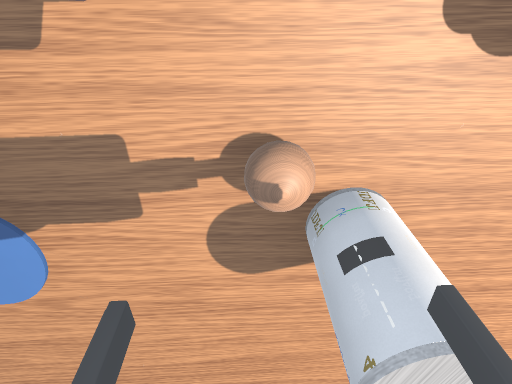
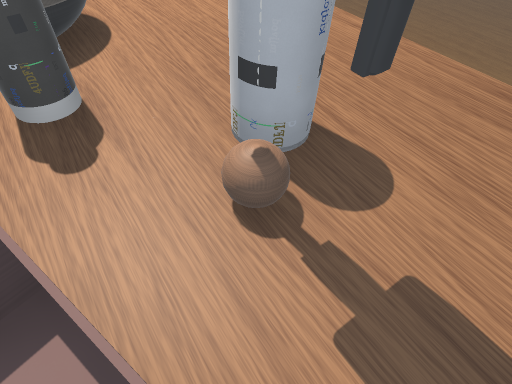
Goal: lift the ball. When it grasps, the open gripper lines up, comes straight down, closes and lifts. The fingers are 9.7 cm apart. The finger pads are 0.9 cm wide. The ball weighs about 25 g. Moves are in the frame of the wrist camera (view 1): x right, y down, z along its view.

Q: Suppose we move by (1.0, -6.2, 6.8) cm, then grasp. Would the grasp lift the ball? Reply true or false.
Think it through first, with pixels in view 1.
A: Open fingertips: (201, 148) and (376, 142)
Their height above the table: 2.9 cm
Way in: clear.
The fingers overlap it by 0.4 cm from their tips.
They only catch its edge, so the first finger pushes it aside.
Answer: false
